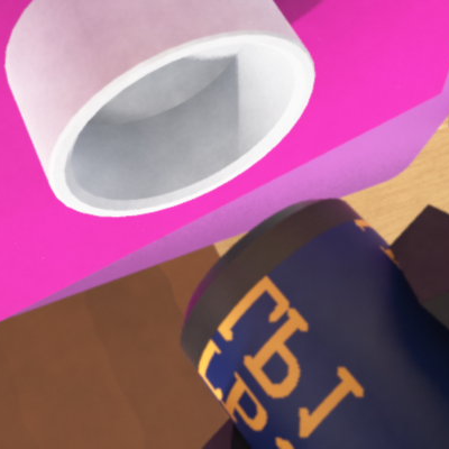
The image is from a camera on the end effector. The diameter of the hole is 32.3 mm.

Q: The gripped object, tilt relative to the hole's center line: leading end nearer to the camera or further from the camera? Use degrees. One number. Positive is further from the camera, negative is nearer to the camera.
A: +3.1
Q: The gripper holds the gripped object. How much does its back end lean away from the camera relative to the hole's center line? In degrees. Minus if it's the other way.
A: -3.1
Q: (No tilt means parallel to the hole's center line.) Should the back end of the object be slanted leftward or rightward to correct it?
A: It should be slanted leftward.
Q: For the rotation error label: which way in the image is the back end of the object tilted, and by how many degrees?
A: Right, 11.2°
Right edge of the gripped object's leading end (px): (326, 208)
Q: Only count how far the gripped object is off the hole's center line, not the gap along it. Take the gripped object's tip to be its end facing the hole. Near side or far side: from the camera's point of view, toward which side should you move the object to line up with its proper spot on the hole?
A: Far side
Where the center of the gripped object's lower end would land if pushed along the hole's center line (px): (186, 130)
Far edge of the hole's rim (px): (218, 179)
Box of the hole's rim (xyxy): [74, 49, 298, 206]
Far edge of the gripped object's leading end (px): (274, 288)
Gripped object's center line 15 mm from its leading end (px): (346, 366)
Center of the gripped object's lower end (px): (260, 265)
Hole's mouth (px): (194, 134)
